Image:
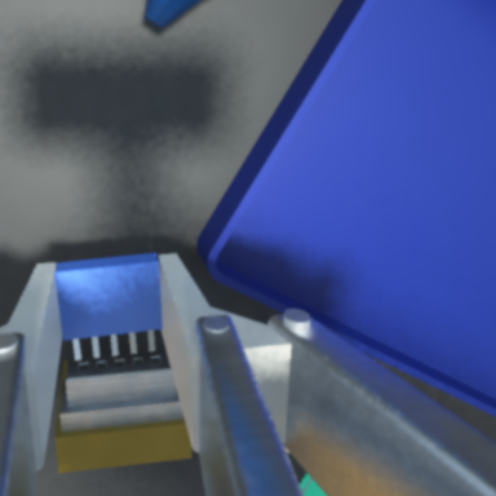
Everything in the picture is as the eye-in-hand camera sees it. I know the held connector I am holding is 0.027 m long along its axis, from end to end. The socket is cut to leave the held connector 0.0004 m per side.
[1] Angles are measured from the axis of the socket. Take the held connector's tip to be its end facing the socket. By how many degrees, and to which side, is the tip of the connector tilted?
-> 2° to the right
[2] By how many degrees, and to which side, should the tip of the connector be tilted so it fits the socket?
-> 2° to the left
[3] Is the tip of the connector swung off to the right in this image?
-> Yes.
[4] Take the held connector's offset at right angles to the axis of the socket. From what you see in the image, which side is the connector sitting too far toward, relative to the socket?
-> The left
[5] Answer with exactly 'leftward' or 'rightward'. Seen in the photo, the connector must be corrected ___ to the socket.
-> rightward
